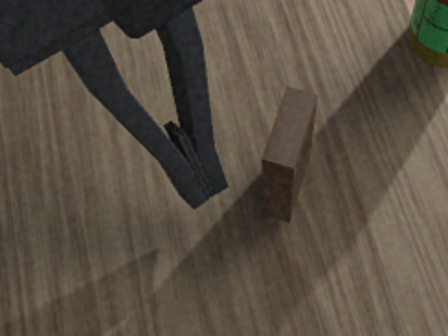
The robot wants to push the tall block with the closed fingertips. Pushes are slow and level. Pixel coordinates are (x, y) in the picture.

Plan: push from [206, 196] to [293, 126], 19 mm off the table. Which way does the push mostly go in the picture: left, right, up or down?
right

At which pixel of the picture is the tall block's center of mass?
[288, 157]

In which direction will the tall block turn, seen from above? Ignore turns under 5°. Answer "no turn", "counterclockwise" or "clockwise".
clockwise
